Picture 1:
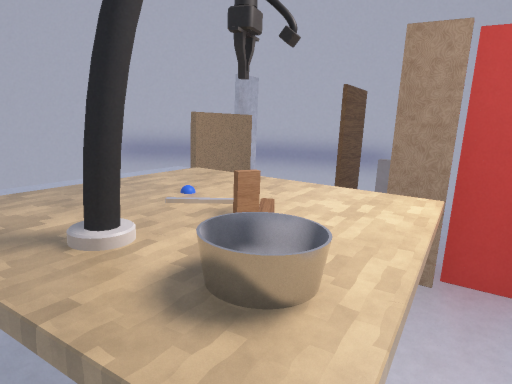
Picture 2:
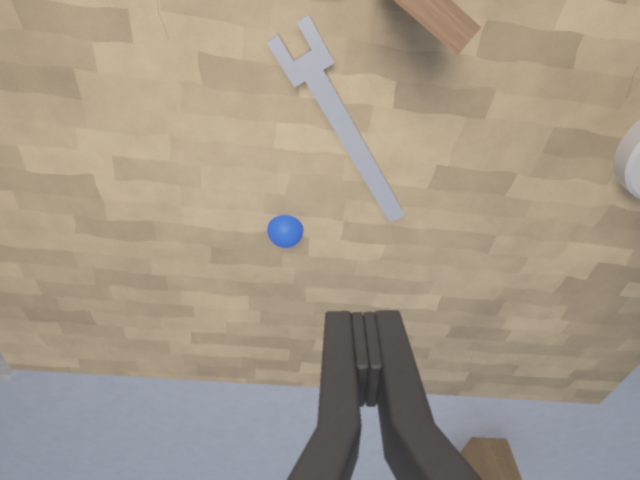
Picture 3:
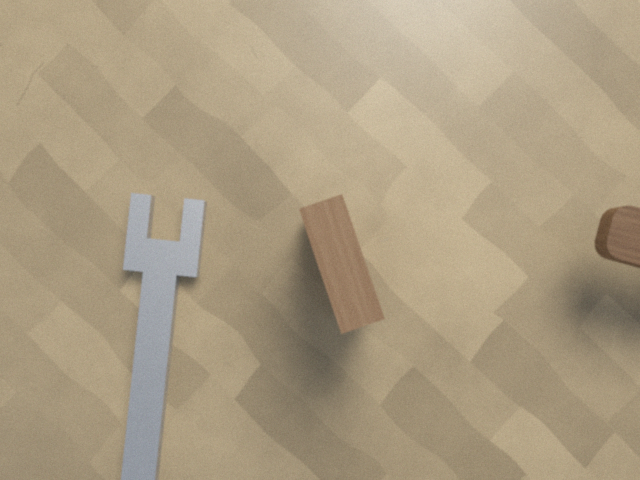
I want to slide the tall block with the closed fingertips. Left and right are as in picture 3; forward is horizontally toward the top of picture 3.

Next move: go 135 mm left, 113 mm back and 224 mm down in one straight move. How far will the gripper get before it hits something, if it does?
All the way
